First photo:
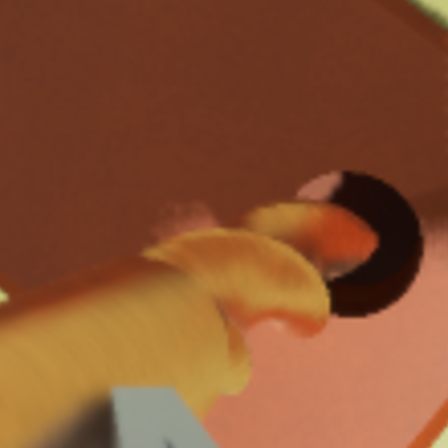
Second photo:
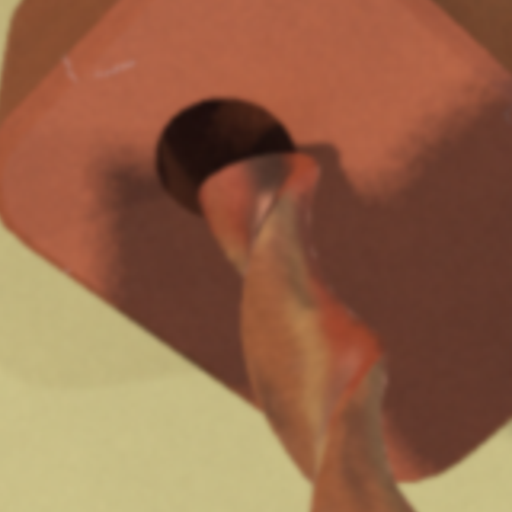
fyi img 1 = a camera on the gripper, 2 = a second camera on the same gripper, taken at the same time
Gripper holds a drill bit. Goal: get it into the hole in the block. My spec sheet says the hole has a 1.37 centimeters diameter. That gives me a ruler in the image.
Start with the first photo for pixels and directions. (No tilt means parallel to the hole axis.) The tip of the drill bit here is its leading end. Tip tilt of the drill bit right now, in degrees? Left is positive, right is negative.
-8°
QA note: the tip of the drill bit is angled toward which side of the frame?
Right
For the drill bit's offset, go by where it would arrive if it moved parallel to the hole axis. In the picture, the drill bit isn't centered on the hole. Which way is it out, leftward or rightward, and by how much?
Leftward, 3.0 mm
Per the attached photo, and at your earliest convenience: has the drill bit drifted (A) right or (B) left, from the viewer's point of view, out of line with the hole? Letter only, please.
B
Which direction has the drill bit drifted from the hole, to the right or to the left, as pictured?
It has drifted to the left.
